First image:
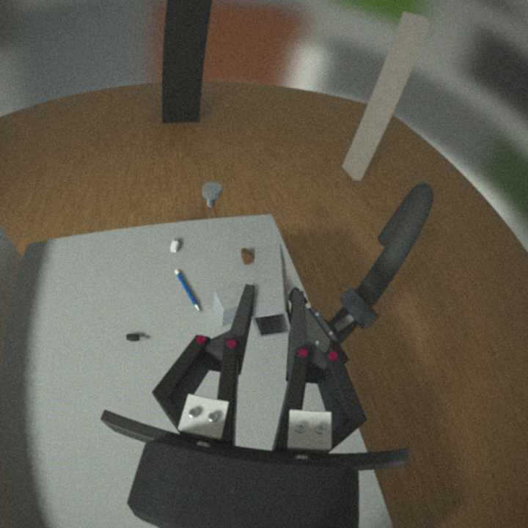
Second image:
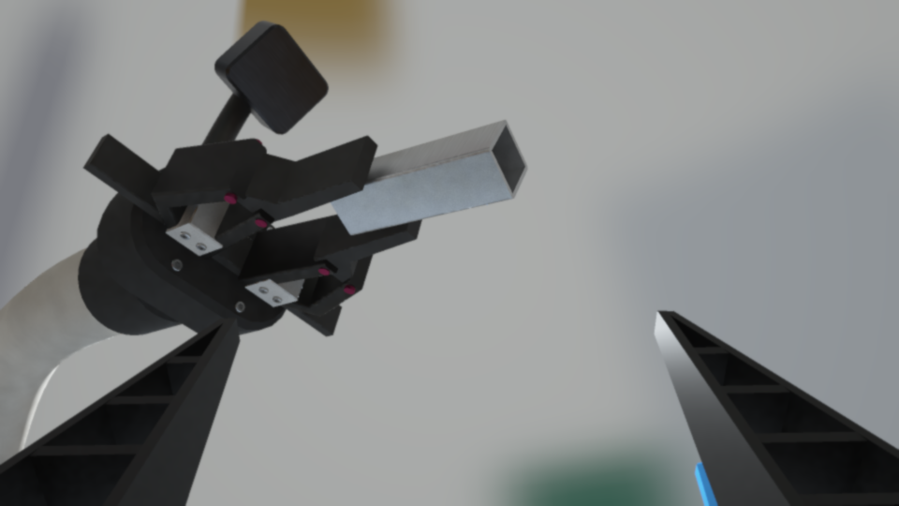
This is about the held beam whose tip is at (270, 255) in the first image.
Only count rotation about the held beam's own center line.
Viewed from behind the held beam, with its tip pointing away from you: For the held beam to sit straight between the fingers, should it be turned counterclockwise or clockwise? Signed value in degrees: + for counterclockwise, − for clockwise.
-17
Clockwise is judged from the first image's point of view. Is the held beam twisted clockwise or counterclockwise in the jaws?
counterclockwise
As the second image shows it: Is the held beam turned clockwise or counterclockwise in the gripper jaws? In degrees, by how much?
clockwise, 17 degrees
